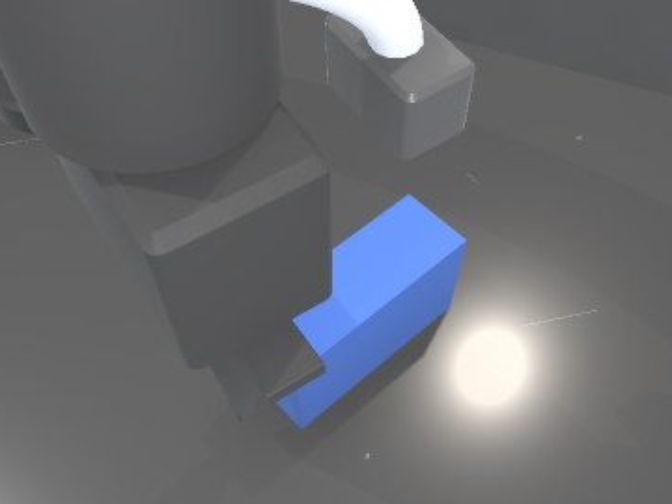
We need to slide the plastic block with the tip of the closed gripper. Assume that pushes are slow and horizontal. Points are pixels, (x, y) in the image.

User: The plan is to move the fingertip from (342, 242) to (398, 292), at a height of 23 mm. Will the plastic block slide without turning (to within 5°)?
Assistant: No
